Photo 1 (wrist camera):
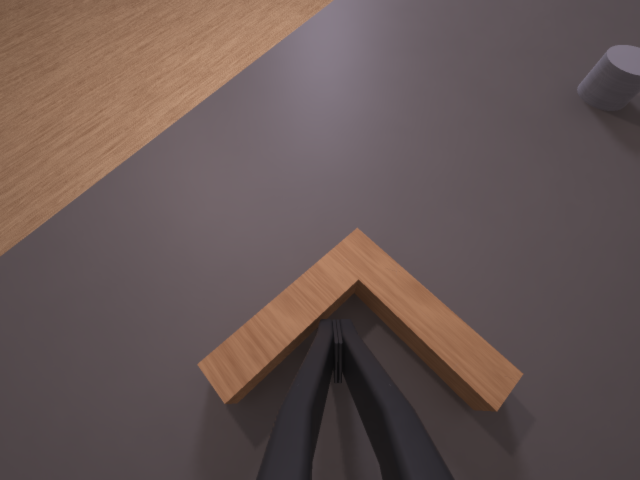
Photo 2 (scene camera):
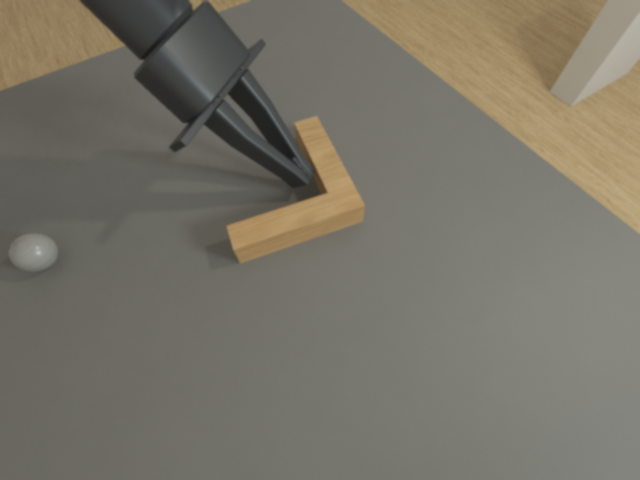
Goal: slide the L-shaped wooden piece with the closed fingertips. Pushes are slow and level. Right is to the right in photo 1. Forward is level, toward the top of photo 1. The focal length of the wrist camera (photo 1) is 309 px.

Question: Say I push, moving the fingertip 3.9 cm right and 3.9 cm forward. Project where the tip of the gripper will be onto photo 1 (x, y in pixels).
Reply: (393, 275)

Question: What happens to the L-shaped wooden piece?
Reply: It slides along with almost no turn.
